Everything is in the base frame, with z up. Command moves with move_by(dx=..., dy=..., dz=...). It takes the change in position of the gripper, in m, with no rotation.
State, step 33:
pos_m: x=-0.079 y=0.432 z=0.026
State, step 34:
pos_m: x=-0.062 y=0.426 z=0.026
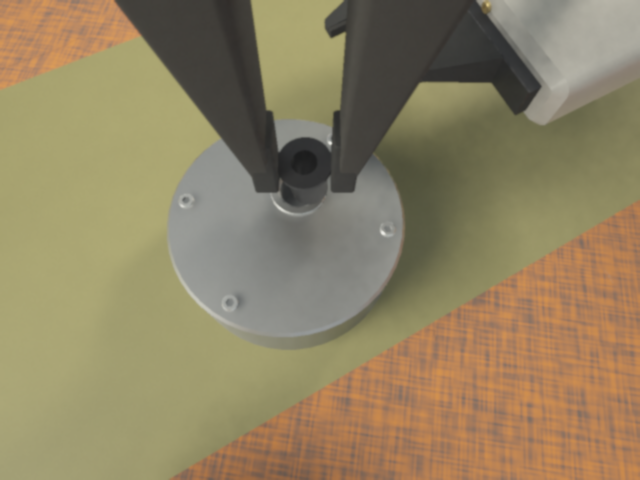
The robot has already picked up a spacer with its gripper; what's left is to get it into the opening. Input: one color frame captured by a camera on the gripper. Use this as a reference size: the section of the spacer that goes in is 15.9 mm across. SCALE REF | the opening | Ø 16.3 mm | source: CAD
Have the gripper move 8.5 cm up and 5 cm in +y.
move_by(dx=0.000, dy=0.050, dz=0.085)
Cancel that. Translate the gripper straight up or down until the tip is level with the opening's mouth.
move_by(dx=0.000, dy=0.000, dz=-0.003)
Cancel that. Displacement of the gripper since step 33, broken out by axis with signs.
x=0.017 y=-0.006 z=0.000
